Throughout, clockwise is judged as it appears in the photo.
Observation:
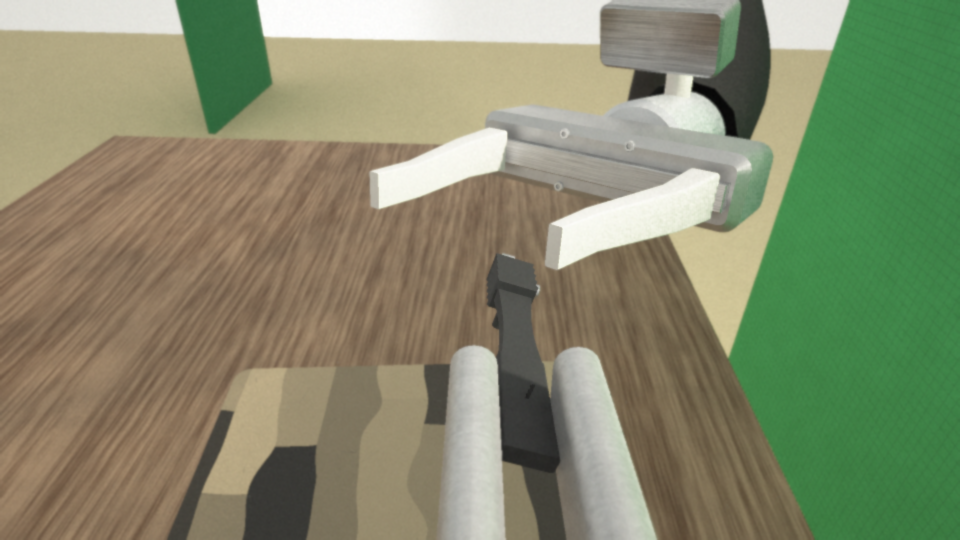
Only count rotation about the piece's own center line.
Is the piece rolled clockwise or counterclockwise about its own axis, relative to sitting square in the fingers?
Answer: clockwise
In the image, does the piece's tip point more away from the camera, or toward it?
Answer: away
